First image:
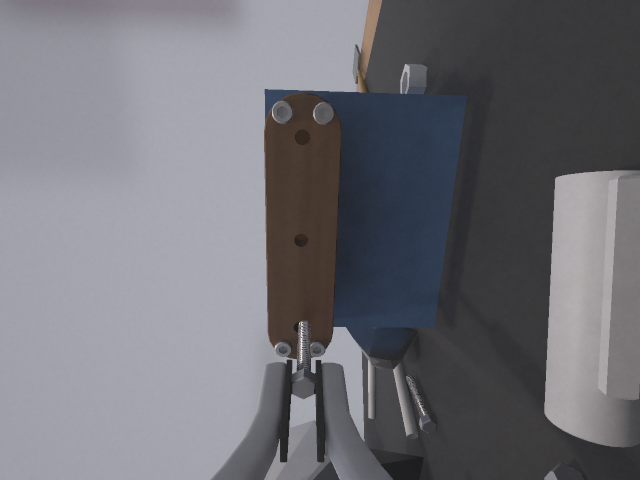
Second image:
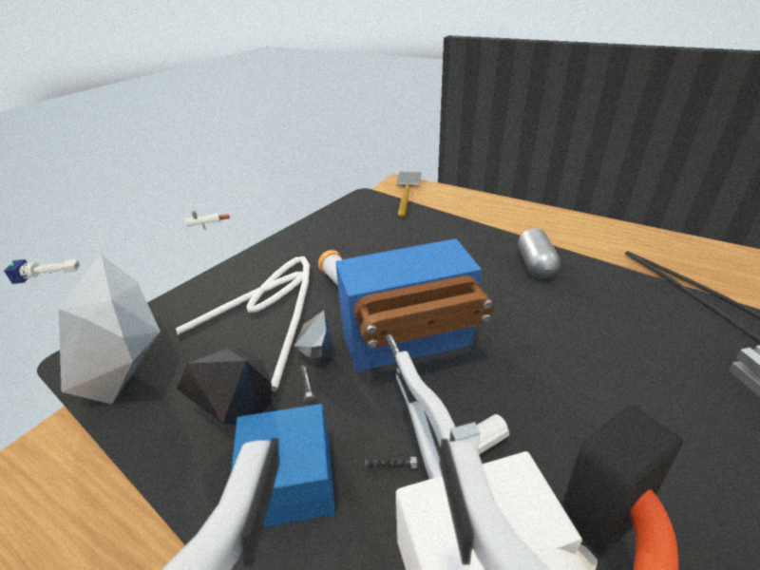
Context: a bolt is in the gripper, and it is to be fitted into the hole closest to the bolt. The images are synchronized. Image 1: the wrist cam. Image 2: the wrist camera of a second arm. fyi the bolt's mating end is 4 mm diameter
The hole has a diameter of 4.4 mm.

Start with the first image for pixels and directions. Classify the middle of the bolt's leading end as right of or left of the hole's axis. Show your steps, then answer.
Tip at (304, 324), hole at (300, 327)
Gap along the axis ≈ 2.6 mm
Pushed straight in, it lands at (304, 320)
Its miss has a component of 4.4 px right
Scale that way ≈ 2.94 px/mm
Offset = 4.4 / 2.94 = 1.5 mm
Answer: right
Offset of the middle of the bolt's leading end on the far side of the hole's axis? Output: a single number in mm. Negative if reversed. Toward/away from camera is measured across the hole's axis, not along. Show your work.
The first image: tip at (304, 324), hole at (300, 327)
The second image: tip at (389, 336), hole at (383, 333)
Let g be the gap along the axis, d the offset away from the first image's camera, and s the offset to the right in the first image
s ≈ 1.5 mm
In the first image it looks -0.8 mm out along the axis: 0.52 g + 0.85 d - 0.01 s = -0.8
In the second image it looks 3.4 mm out along the axis: 0.7 g - 0.19 d + 0.69 s = 3.4
Solving: g = 2.7 mm, d = -2.6 mm
Answer: -2.6
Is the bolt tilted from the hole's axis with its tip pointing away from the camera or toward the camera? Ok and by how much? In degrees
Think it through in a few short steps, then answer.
Tip at (304, 324)
30 mm back along its center line: (303, 387)
If it were straight, that would be at (303, 387)
The difference has a component of 0.0 px toward the camera
At about 3.25 px/mm, that's 0.0 / 3.25 = 0.0 mm
Its rear end leans asin(0.0 / 30) = 0° that way
Answer: 0°
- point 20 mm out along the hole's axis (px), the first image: (298, 364)
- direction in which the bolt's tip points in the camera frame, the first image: [-0.03, -0.31, 0.95]
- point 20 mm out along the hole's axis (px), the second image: (393, 355)
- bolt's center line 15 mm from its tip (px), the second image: (396, 353)
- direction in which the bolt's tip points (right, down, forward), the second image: [-0.27, -0.57, 0.77]
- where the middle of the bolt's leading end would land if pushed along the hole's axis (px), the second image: (387, 334)
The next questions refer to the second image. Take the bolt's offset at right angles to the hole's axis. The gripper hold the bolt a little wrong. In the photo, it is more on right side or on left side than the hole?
Right side
